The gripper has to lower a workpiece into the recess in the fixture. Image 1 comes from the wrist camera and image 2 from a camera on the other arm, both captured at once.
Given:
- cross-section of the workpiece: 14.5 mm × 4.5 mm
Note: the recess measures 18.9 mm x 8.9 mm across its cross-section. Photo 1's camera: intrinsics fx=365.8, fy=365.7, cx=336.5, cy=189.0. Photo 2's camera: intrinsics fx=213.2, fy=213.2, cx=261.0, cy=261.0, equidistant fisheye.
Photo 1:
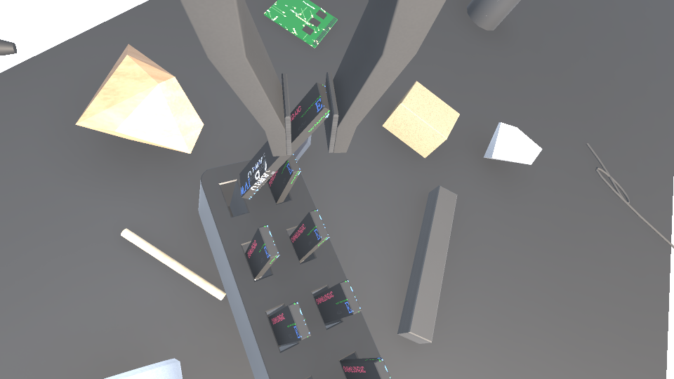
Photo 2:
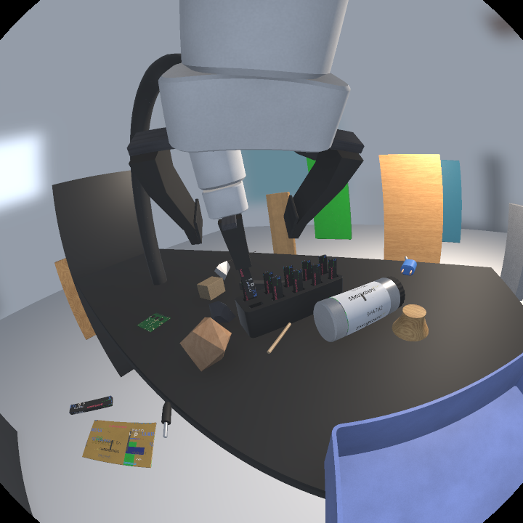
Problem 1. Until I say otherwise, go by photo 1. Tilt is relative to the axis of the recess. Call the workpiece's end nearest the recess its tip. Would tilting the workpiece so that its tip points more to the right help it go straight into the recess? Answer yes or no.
yes

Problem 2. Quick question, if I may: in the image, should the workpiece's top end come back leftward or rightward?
It should come back 16° leftward.

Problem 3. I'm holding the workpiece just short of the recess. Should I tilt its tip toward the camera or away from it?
Away from the camera.

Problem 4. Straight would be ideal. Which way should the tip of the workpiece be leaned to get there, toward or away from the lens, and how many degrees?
Away from the lens, 14°

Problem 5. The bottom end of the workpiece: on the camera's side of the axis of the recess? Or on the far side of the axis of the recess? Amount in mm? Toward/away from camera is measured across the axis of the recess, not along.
far side, 3.0 mm

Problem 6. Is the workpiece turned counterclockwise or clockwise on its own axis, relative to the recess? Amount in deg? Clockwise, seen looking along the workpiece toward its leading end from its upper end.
clockwise, 17°

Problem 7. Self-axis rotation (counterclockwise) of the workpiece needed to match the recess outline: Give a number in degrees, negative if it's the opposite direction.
+17

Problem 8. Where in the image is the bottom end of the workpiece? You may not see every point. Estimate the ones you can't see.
[244, 186]

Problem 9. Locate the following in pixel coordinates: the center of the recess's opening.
[234, 198]

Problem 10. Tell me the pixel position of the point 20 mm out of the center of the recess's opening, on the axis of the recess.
[238, 181]

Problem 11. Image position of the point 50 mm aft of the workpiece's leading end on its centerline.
[297, 126]

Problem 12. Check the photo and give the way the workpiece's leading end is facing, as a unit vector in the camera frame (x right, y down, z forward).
[-0.61, 0.51, 0.60]

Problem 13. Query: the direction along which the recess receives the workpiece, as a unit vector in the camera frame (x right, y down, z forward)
[-0.35, 0.41, 0.84]

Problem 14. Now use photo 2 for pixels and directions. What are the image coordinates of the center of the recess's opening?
[255, 304]

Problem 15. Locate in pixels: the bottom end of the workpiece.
[253, 297]

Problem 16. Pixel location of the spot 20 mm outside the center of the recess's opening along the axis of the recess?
[253, 291]

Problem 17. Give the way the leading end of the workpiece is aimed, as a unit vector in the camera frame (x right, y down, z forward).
[0.32, 0.95, -0.03]

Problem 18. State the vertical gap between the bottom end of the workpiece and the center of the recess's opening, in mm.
10.3 mm

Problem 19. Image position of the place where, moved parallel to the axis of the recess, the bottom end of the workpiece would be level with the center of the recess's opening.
[254, 303]

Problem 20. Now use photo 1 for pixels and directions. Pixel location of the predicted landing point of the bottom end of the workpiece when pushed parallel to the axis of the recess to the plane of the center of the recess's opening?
[241, 194]
